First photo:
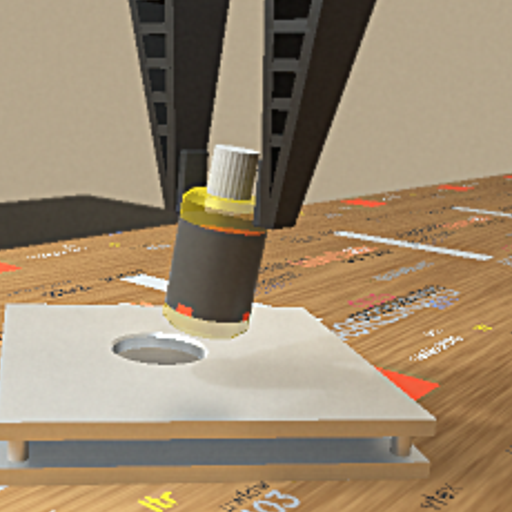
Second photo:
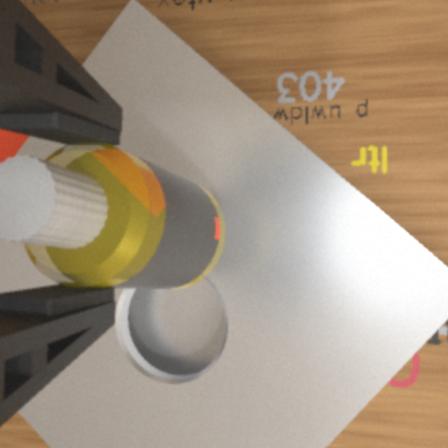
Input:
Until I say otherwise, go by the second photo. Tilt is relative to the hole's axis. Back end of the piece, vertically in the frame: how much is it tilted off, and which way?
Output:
6.6°, up
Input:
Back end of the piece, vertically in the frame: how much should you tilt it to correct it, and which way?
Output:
6.6°, down
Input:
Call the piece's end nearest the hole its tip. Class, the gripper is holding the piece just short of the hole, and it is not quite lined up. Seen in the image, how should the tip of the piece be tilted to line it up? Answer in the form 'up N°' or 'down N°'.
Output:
up 6.6°
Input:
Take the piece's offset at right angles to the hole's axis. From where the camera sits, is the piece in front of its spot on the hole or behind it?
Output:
in front
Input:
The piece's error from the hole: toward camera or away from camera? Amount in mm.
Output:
Toward camera, 12.5 mm.
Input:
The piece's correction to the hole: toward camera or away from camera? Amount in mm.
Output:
Away from camera, 12.5 mm.
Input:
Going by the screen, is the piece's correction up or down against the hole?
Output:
The correction is down on the screen.
